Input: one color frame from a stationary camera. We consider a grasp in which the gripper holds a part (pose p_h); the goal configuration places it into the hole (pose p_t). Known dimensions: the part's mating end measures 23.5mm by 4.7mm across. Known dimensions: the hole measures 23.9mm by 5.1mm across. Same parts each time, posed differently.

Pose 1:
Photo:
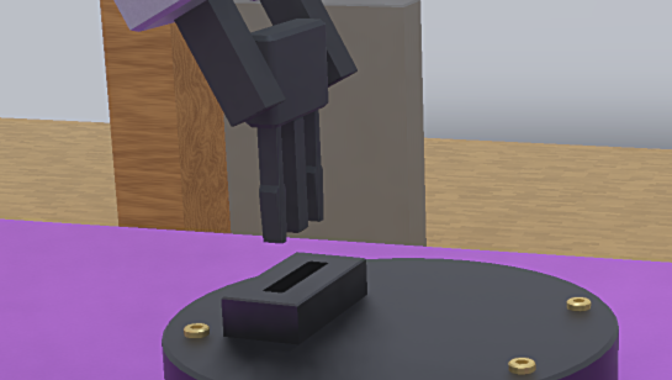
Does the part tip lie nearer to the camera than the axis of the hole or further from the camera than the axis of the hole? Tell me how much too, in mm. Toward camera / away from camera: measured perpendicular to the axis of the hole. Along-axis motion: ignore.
0.0 mm
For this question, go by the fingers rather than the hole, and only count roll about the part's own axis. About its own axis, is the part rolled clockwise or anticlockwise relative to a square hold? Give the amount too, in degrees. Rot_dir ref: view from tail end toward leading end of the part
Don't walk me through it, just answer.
0°
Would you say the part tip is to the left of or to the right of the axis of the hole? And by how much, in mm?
0.0 mm
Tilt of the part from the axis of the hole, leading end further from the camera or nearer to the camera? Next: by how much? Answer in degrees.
0°
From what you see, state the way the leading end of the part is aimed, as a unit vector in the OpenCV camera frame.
[0.01, 0.95, 0.30]
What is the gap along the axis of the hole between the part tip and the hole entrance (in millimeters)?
10.5

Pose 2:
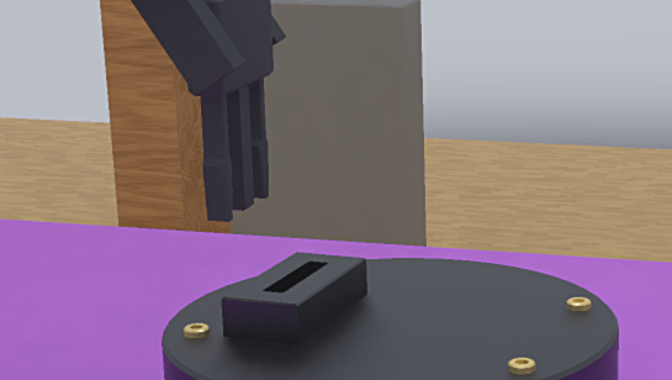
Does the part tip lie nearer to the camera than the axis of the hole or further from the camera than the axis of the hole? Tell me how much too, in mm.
19.7 mm nearer
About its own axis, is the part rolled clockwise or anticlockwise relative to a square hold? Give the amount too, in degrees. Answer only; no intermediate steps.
10° clockwise
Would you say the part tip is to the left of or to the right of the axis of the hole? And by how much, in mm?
11.2 mm left
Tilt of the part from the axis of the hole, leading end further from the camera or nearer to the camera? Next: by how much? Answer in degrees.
0°
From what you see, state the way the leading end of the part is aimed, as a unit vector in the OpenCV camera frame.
[0.00, 0.95, 0.31]
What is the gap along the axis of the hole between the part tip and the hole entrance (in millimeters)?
21.1

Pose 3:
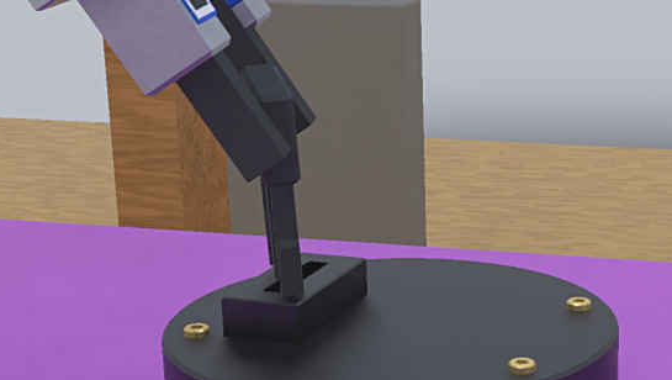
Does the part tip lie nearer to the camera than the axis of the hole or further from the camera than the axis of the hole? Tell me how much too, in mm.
4.2 mm nearer
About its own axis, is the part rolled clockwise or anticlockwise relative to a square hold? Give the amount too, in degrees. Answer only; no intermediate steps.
16° anticlockwise
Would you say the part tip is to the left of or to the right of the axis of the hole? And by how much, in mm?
2.2 mm left
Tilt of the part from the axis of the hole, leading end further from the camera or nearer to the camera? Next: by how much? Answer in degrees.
5° further
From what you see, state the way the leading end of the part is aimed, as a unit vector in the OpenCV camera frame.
[0.04, 0.92, 0.39]
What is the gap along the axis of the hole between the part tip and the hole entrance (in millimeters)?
1.1

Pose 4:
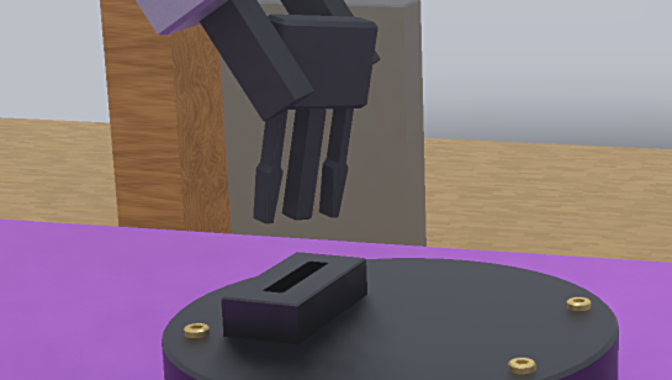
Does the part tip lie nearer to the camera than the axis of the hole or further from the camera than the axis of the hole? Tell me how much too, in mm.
4.8 mm further
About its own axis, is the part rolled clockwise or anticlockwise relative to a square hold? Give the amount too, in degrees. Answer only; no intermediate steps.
25° clockwise
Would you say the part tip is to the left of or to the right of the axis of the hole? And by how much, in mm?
0.7 mm right
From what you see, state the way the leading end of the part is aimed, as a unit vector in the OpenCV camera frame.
[-0.17, 0.94, 0.29]
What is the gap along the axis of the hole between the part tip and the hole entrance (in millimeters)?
12.2

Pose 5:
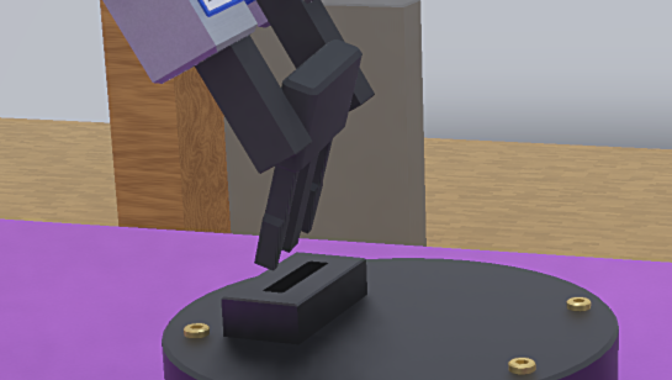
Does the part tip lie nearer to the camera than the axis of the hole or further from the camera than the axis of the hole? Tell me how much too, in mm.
4.4 mm nearer
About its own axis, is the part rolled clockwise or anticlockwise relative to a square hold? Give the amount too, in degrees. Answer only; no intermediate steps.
0°
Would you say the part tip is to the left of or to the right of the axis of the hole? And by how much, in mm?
2.5 mm left
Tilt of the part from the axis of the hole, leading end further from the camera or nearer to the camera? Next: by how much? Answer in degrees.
17° further
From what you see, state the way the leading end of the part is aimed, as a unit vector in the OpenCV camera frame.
[-0.26, 0.82, 0.52]
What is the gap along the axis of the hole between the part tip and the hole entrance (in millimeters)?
8.3

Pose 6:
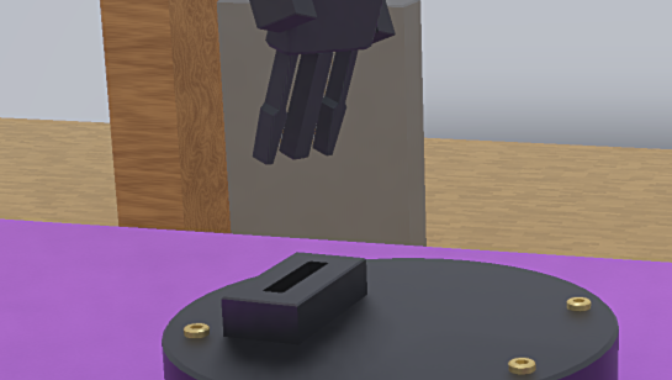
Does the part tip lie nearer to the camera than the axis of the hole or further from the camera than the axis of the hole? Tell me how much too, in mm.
6.1 mm further
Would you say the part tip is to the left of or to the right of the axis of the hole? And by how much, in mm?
0.6 mm right
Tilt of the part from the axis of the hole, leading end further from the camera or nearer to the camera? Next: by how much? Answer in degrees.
9° further
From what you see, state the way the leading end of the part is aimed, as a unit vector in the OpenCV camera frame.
[-0.27, 0.88, 0.39]
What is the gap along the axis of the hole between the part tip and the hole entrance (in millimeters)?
25.9

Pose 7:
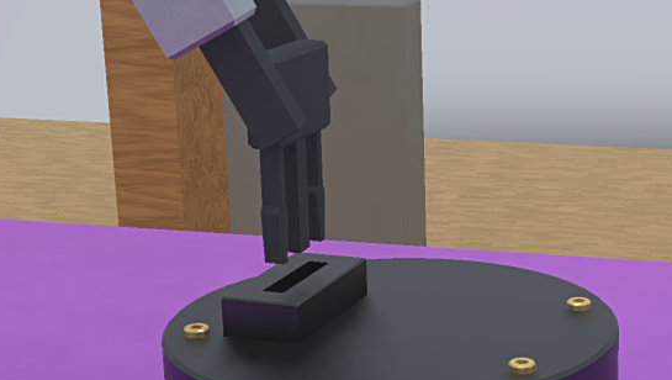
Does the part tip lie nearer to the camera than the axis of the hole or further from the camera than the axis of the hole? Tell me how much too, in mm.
0.1 mm nearer
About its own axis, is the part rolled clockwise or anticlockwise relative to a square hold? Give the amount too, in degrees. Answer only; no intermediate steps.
15° clockwise
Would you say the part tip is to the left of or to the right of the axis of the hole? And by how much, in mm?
0.1 mm right
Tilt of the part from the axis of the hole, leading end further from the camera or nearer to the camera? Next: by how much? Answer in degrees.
0°
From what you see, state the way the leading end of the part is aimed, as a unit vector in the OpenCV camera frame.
[0.00, 0.95, 0.31]
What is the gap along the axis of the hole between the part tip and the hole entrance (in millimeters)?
6.0

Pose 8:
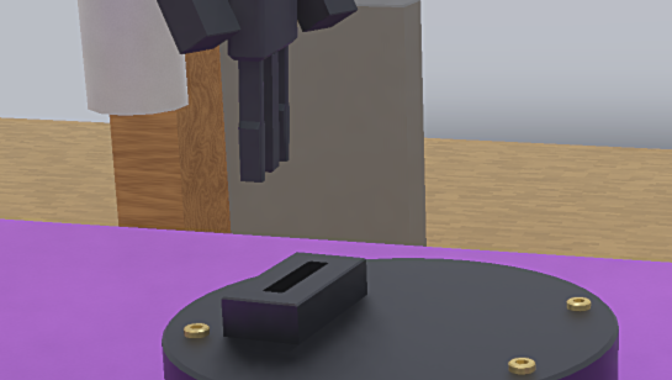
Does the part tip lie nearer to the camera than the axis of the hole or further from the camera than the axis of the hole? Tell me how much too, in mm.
6.9 mm nearer
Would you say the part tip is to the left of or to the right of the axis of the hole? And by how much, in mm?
5.4 mm left
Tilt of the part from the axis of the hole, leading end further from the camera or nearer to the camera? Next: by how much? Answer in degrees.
1° further
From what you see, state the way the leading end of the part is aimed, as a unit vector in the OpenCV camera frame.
[-0.04, 0.95, 0.32]
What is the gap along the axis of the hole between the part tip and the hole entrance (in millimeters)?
25.9
